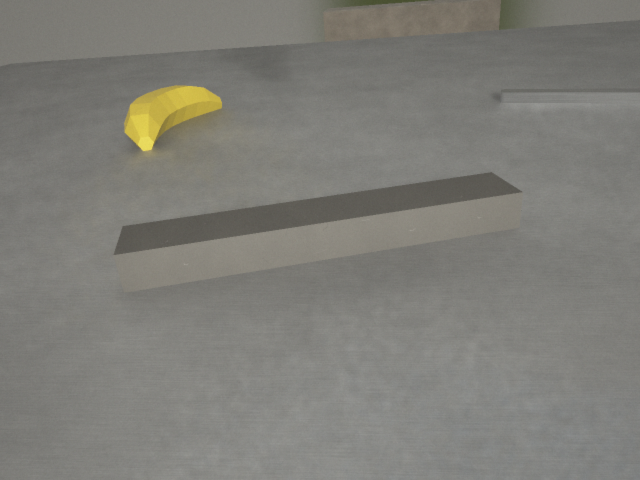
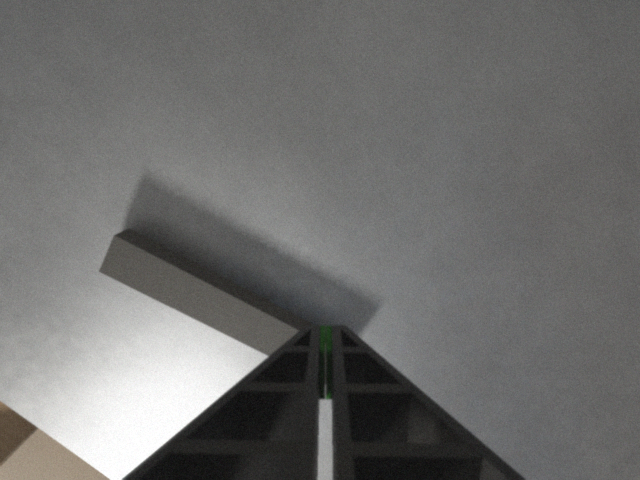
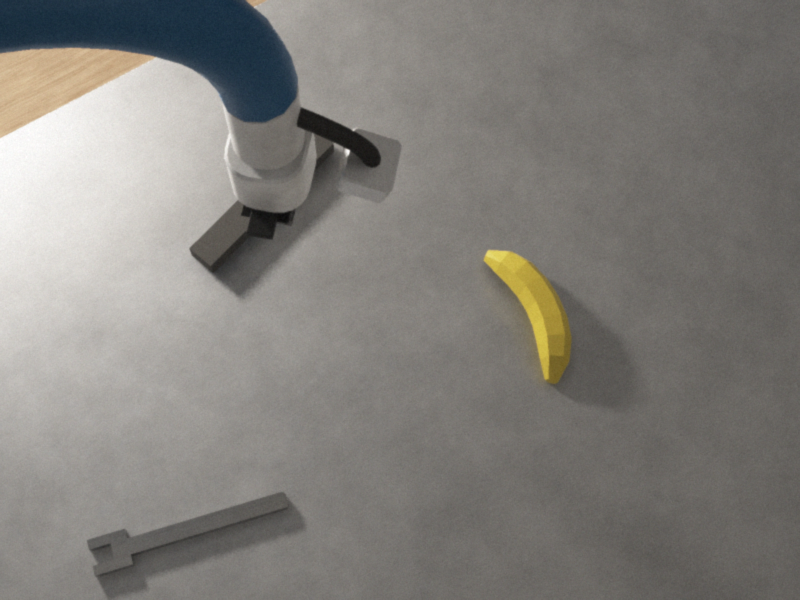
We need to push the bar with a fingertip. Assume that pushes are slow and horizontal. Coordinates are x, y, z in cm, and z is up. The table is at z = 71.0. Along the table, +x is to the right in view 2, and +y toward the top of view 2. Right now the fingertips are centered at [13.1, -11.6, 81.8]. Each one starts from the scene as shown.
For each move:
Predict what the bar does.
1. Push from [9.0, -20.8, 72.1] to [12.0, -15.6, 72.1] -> It slides, and turns counterclockwise by about 30° (seen from above).
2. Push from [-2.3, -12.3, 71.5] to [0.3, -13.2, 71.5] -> It slides along with almost no turn.
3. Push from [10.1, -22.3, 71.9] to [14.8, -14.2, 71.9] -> It slides, and turns counterclockwise by about 40° (seen from above).
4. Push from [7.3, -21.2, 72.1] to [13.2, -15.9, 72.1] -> It slides, and turns counterclockwise by about 30° (seen from above).
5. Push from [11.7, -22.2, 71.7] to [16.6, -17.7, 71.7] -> It slides, and turns counterclockwise by about 25° (seen from above).
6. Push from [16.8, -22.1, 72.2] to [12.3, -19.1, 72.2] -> It slides along with almost no turn.
